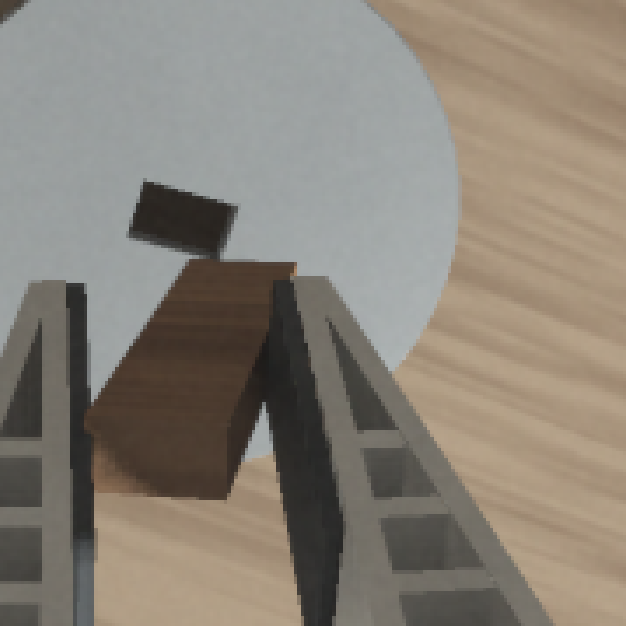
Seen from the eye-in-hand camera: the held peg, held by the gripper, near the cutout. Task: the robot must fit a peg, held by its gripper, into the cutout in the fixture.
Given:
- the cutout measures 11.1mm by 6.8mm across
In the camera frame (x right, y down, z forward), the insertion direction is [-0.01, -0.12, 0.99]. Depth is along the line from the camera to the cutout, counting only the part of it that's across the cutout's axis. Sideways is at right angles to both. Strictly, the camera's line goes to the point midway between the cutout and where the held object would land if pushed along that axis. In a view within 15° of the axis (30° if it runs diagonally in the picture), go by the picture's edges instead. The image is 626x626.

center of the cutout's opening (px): [182, 221]
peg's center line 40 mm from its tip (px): [169, 432]
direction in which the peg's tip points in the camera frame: [0.24, -0.09, 0.97]
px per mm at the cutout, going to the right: 8.8
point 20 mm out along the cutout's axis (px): [200, 270]
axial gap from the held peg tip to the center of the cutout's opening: 38.2 mm
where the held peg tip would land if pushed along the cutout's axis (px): [200, 193]
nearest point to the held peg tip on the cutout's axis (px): [219, 324]
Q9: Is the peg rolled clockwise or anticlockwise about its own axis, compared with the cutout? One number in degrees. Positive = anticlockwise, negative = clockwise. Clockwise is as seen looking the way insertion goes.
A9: 17
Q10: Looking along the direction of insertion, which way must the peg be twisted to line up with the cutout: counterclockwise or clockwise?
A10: clockwise
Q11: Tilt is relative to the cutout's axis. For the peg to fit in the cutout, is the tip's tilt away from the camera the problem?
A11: Yes
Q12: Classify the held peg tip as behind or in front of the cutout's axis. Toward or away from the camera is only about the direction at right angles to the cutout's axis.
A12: in front
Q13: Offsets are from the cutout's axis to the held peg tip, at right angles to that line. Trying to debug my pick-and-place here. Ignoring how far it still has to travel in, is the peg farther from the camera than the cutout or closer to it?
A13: Closer
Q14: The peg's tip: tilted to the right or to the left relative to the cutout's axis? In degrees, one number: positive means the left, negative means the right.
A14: -13
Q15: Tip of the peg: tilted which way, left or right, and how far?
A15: 13° to the right
